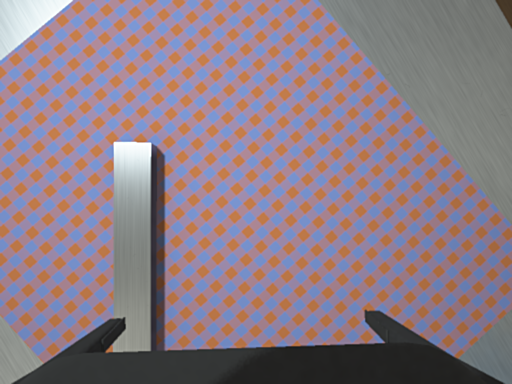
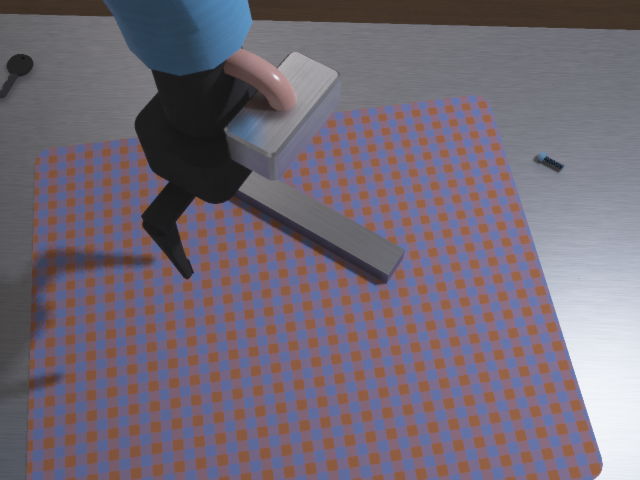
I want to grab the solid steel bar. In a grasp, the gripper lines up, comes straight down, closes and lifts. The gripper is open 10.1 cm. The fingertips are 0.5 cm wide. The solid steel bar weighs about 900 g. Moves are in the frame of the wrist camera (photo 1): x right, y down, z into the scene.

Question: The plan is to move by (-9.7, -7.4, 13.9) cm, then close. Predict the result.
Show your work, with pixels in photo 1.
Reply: Open fingertips: (74, 169) and (196, 167)
Their height above the table: 1.4 cm
Way in: clear.
The fingers overlap it by 0.6 cm from their tips.
Width at the pads: 2.9 cm
Once gripped, the pads press on it head-on.
Weight: about 900 g
Center of mass: (135, 263), 8.0 cm horizontally from the middle of where it's gripped
That's more twist than the pads can resist.
Answer: It swings in the fingers, since they grip too far from its center of mass.

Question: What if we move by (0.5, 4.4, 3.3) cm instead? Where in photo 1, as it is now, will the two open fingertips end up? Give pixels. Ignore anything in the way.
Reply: (159, 382) and (353, 375)

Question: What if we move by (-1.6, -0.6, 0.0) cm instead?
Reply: (87, 308) and (327, 301)

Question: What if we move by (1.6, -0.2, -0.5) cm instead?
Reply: (159, 321) and (406, 314)

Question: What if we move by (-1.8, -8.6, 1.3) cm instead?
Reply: (96, 122) and (316, 120)
